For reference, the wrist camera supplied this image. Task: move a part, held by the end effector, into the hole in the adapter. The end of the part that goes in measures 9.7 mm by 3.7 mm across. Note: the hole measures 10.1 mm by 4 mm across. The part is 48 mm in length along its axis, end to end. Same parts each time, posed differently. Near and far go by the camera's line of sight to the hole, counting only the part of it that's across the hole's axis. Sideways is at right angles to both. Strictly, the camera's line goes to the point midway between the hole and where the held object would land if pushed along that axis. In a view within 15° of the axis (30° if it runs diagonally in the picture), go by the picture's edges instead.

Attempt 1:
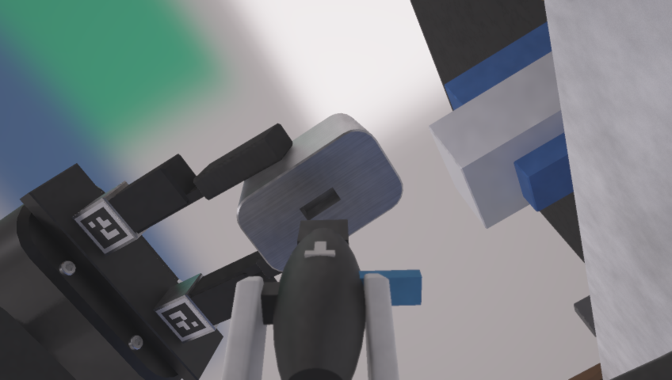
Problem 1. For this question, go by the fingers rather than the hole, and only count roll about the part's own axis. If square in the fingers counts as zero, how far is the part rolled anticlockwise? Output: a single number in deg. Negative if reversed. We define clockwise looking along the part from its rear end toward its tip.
0
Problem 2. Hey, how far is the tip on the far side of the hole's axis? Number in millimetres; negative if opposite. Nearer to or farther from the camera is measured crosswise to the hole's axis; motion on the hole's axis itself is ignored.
-2.0
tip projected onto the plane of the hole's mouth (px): [316, 197]

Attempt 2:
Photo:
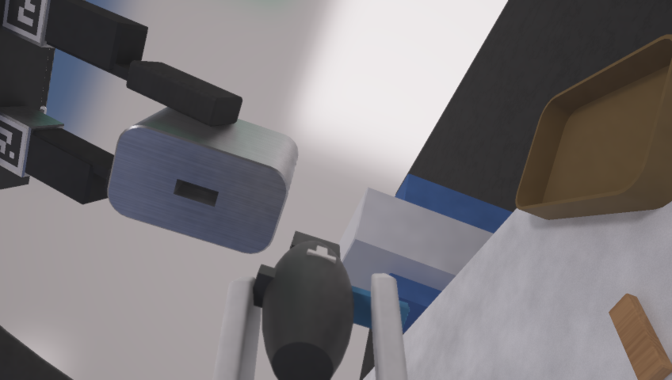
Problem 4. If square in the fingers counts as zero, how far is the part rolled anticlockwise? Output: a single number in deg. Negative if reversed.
-20
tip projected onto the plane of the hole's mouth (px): [317, 217]

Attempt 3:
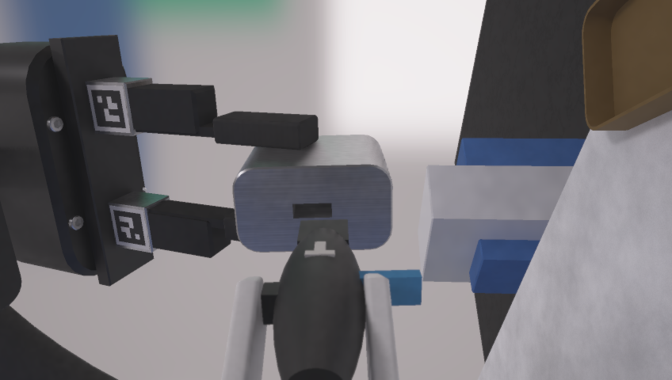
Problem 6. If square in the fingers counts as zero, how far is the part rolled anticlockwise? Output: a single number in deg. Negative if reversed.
0
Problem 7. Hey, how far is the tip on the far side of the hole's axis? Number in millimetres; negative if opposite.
-5.9
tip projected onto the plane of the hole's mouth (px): [326, 190]

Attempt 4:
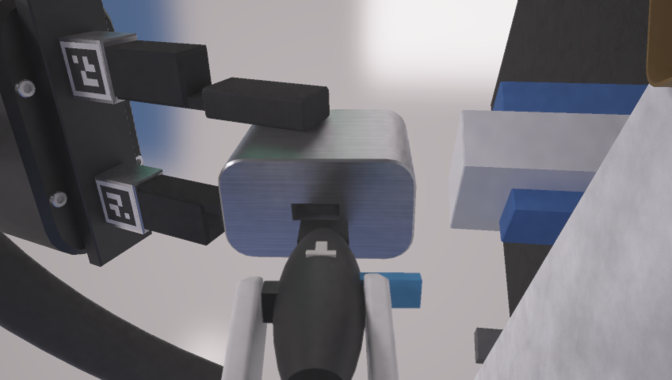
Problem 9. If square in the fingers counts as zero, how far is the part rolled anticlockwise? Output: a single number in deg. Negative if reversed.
-2
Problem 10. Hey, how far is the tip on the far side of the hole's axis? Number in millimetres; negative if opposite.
2.4
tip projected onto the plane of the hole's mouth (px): [324, 224]

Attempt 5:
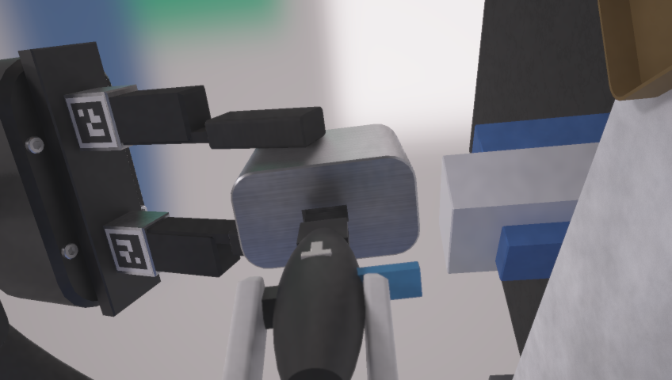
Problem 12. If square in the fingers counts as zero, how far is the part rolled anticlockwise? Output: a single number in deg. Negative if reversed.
6
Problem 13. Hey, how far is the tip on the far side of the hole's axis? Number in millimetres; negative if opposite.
0.0
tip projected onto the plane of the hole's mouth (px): [325, 215]

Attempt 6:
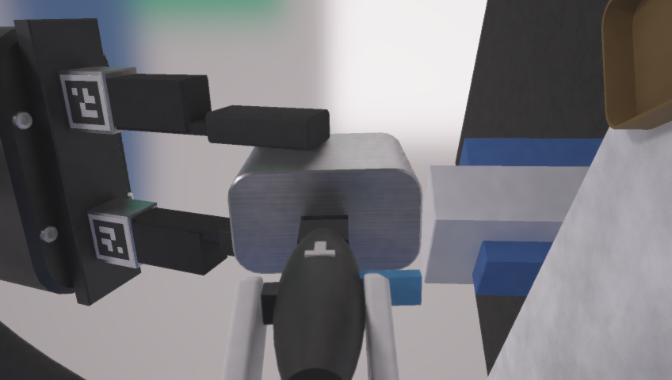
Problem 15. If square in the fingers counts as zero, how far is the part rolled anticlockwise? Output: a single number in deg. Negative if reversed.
0
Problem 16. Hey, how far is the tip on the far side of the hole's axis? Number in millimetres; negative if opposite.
0.0
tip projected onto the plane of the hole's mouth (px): [324, 224]

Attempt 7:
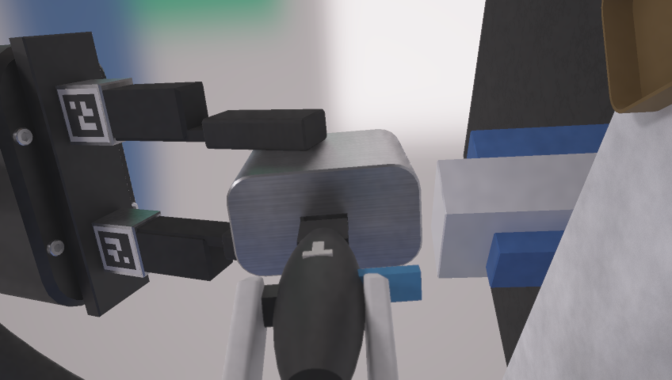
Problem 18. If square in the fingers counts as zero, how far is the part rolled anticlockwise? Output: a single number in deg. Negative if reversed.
3
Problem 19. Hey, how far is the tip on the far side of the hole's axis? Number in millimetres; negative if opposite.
0.1
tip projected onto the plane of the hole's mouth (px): [324, 224]

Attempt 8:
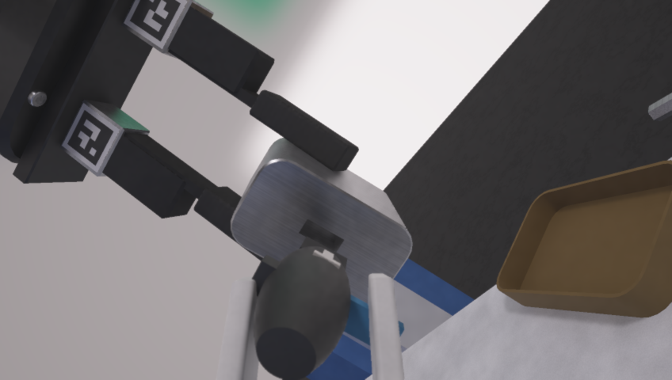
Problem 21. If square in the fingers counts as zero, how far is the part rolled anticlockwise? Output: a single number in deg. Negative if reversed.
-30
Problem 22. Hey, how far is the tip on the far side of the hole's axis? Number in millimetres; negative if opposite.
-0.1
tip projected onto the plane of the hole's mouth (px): [321, 236]
